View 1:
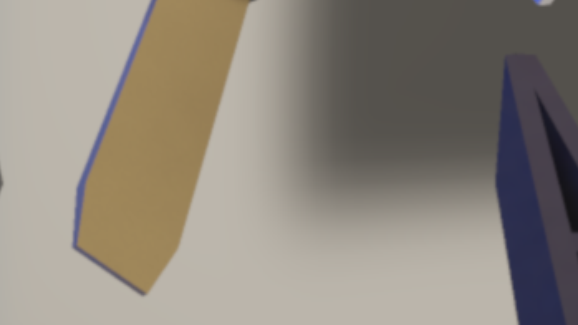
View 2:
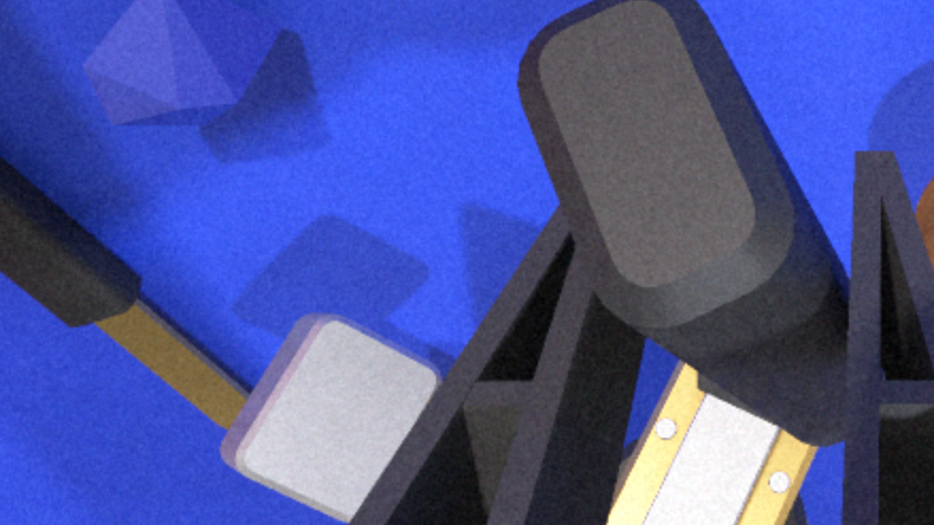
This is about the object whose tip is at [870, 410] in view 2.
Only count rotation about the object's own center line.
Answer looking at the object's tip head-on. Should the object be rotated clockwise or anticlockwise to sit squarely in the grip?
Anticlockwise

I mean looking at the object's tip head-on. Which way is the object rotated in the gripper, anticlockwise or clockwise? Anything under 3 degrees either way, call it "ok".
Clockwise
